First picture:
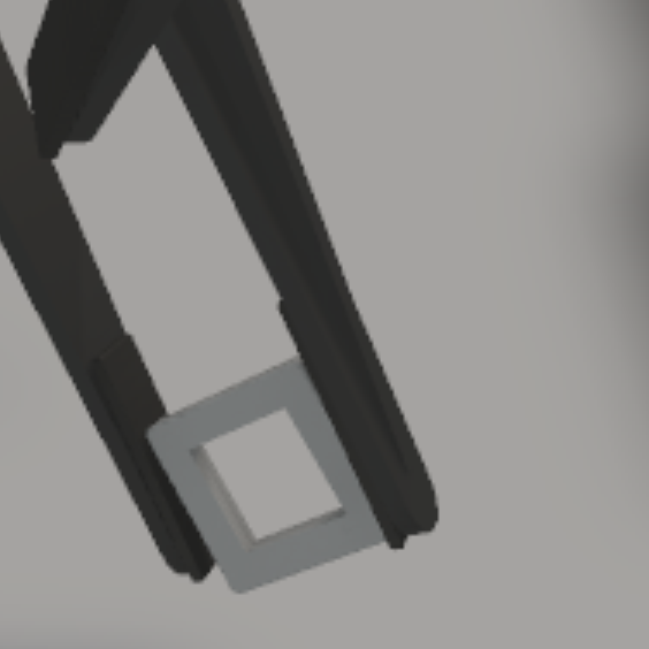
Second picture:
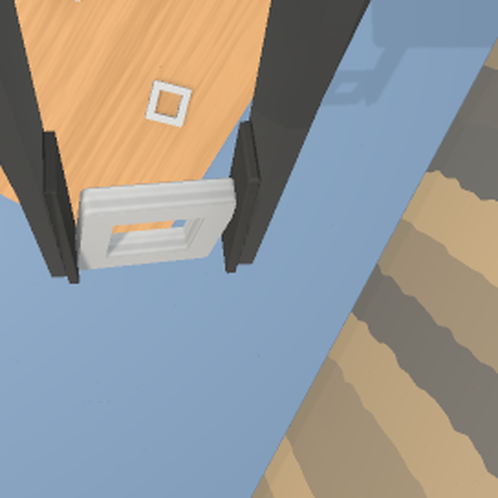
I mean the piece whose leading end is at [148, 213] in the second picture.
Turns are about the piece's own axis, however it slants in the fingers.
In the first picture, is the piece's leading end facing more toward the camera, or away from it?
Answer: Toward

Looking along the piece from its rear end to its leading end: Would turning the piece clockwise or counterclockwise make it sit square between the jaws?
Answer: Counterclockwise

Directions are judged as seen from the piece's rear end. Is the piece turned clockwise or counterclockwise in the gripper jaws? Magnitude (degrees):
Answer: Clockwise, 8.0°
